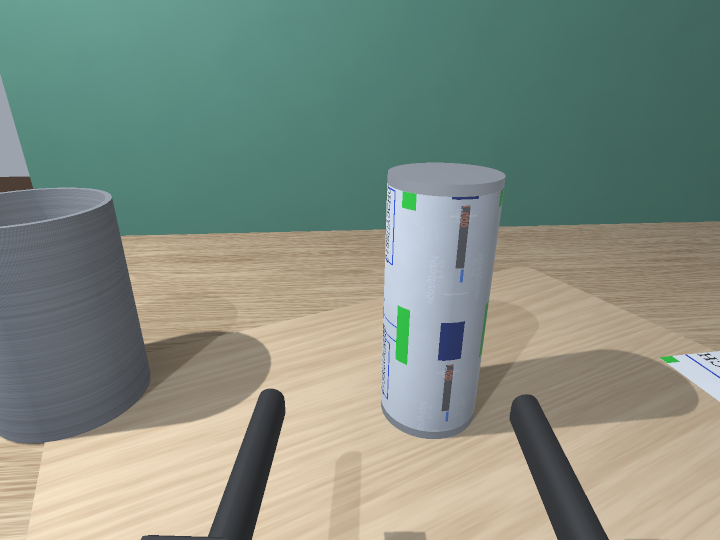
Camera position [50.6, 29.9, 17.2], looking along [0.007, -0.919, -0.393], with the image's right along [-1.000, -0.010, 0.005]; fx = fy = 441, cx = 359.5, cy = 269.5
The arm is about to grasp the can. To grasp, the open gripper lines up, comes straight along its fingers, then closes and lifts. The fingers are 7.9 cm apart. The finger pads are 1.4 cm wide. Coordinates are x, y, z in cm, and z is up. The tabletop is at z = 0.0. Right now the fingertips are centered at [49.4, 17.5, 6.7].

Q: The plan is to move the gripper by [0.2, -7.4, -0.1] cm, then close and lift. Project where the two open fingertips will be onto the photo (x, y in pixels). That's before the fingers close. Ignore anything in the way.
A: [304, 307] and [461, 310]

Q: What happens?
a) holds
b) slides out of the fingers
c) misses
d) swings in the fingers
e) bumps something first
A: e

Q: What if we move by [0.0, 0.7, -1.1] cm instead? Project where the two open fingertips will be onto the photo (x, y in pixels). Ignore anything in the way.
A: [283, 442] and [511, 448]

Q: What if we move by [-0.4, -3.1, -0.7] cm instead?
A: [308, 368] and [495, 372]

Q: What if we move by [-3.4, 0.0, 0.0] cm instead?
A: [380, 405] and [607, 411]

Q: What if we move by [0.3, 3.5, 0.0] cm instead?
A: [253, 489] and [537, 497]

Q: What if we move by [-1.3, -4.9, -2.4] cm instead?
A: [333, 375] and [499, 379]

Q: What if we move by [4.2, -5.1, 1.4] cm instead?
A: [208, 302] and [385, 305]

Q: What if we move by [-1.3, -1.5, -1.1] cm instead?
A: [326, 400] and [528, 404]
